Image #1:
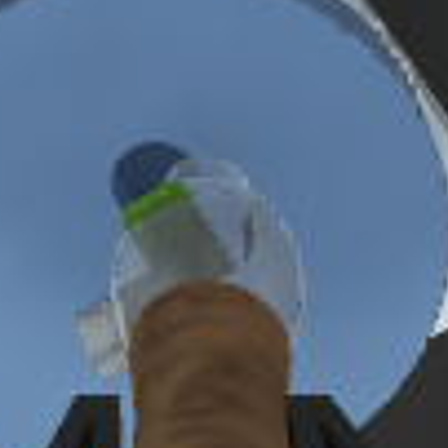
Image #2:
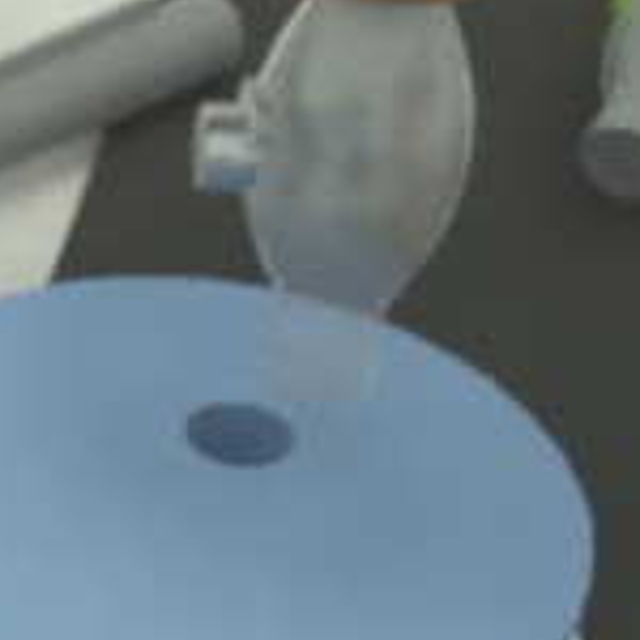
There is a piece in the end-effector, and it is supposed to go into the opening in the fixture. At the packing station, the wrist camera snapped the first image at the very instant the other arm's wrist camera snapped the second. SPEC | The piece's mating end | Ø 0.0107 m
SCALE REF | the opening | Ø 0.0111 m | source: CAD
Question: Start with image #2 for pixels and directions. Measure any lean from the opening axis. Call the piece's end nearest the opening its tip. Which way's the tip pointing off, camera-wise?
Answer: Toward the camera.
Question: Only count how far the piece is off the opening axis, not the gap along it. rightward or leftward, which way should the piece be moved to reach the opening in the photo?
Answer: leftward
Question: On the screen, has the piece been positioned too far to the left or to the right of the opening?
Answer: It has been positioned too far to the right.
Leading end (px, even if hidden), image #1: (206, 195)
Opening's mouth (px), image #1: (155, 182)
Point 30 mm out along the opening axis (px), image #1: (161, 317)
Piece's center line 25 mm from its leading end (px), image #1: (208, 287)
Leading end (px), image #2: (316, 379)
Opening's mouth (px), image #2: (239, 434)
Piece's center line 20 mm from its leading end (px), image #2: (348, 188)
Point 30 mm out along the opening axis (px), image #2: (281, 168)
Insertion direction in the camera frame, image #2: [-0.02, 0.80, 0.60]
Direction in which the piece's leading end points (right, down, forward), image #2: [-0.05, 0.87, 0.50]
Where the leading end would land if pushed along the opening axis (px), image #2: (304, 443)
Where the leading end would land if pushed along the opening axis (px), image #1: (203, 165)
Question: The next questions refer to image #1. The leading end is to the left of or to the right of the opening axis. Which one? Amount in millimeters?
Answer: 6.1 mm right
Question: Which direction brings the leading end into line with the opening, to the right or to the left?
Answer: Left
